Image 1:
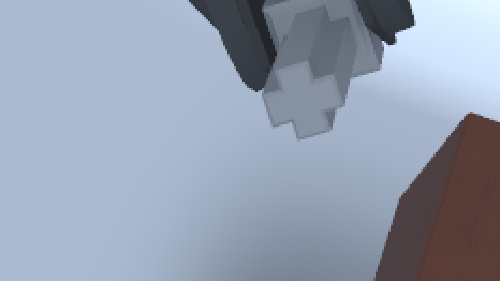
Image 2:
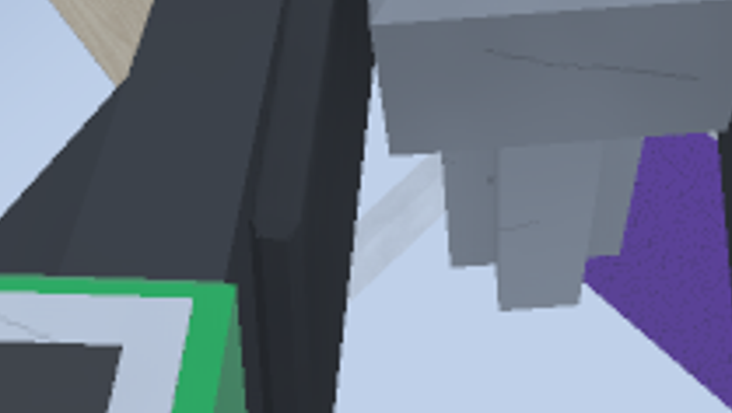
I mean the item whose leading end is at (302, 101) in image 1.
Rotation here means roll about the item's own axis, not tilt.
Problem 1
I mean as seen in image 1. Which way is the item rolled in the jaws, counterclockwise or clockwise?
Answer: clockwise
